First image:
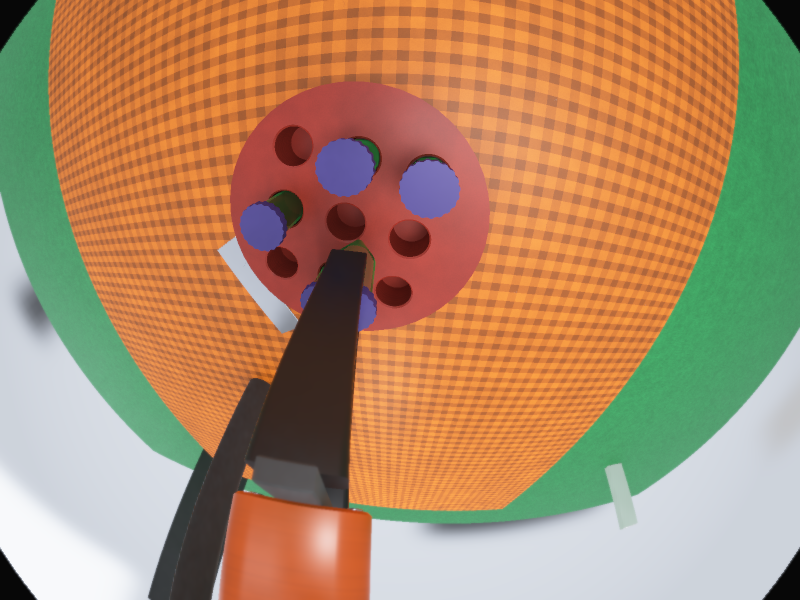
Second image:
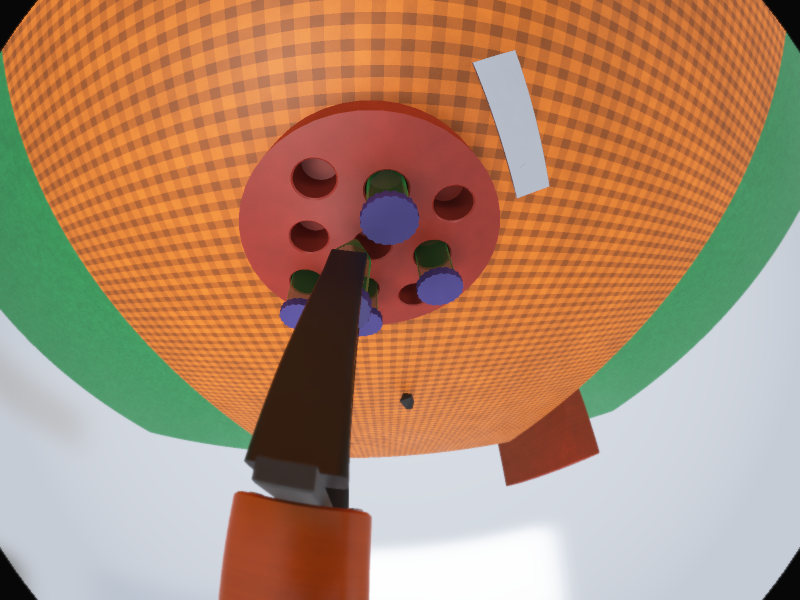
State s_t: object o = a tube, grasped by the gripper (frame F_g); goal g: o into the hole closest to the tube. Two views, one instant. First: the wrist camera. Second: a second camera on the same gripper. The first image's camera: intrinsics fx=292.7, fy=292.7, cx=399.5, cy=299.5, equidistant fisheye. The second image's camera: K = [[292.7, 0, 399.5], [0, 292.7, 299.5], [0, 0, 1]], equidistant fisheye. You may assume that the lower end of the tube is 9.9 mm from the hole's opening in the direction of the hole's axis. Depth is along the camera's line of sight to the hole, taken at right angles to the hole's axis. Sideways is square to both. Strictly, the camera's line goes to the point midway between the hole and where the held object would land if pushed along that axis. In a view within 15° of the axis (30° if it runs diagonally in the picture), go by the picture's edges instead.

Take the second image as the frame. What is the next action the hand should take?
Swing the tube's tail end 5.2° right and 6.5° away from the camera, pivoting on its tip. Shift the tube 12 mm right and 10 mm away from the camera. Then slide it straight in.
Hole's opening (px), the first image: x=345, y=223
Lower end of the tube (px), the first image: x=358, y=243
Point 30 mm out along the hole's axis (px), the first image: x=333, y=240
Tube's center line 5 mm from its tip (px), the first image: x=358, y=247
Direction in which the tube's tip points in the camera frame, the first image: [0.00, -0.67, 0.74]
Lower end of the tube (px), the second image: x=355, y=243
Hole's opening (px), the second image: x=372, y=246
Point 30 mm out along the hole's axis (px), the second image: x=372, y=274
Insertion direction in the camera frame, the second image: [-0.08, -0.75, 0.65]
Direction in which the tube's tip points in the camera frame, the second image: [0.00, -0.67, 0.74]
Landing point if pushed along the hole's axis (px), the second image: x=355, y=234
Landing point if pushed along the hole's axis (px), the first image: x=361, y=237
